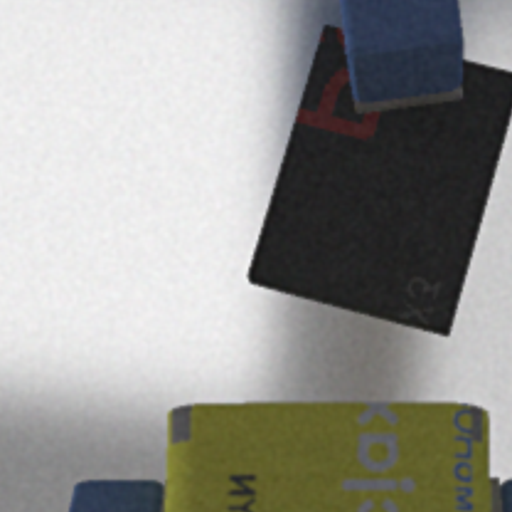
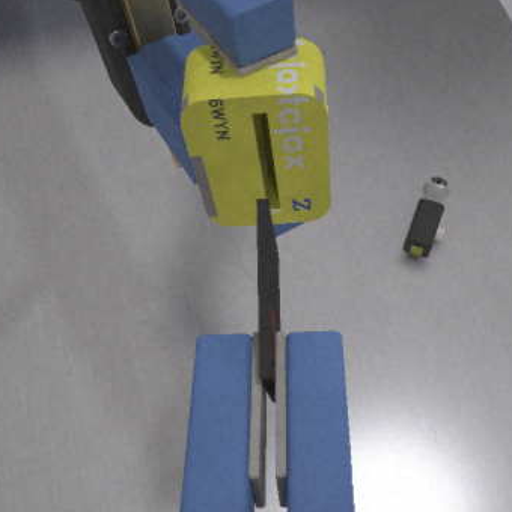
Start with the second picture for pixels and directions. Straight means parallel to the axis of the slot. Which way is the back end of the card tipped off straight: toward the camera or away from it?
The back end is tipped away from the camera.
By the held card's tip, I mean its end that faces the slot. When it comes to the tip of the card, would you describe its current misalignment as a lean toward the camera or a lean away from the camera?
Toward
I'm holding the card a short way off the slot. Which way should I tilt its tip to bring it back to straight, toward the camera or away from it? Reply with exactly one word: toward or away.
away
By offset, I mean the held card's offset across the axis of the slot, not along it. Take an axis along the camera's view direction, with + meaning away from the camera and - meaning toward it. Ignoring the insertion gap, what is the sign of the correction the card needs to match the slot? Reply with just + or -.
-
